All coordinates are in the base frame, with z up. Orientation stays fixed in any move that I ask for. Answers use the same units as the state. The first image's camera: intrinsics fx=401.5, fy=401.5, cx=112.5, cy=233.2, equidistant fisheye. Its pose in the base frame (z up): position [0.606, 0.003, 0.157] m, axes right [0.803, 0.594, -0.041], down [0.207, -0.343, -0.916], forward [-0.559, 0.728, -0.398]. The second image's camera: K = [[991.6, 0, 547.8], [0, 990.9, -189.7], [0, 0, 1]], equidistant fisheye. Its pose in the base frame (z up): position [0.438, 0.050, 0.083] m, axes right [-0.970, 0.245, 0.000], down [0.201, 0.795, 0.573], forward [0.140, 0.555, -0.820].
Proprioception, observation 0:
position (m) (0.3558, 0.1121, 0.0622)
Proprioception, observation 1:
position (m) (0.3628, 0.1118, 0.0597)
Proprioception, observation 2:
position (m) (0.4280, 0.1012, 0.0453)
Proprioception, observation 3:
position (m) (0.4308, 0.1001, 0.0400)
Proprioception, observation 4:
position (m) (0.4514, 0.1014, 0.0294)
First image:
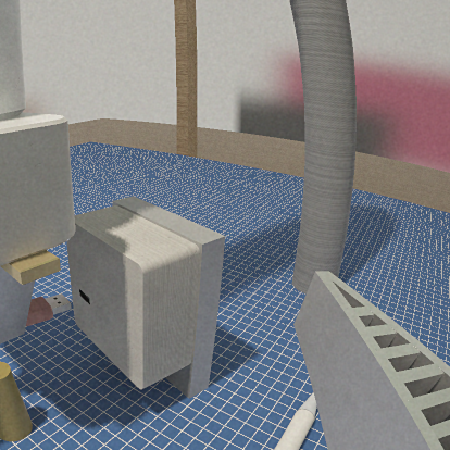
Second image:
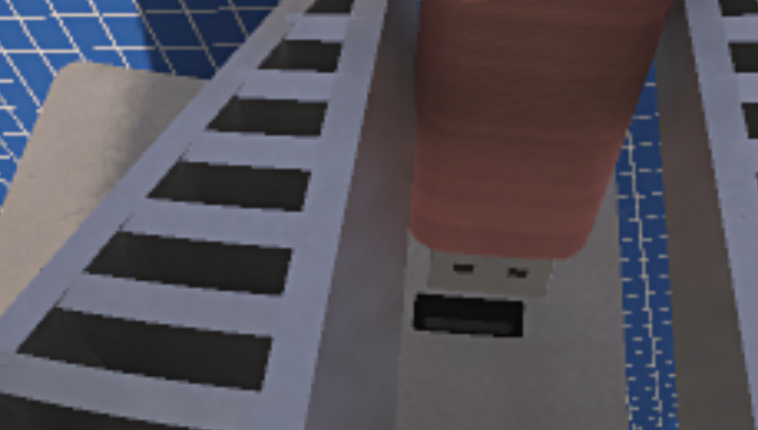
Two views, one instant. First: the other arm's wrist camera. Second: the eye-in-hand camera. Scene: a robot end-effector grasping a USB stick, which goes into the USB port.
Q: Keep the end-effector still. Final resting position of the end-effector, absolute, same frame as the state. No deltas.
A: (0.4514, 0.1014, 0.0294)
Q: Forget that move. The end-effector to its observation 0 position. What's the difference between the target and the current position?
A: (-0.0956, 0.0107, 0.0328)
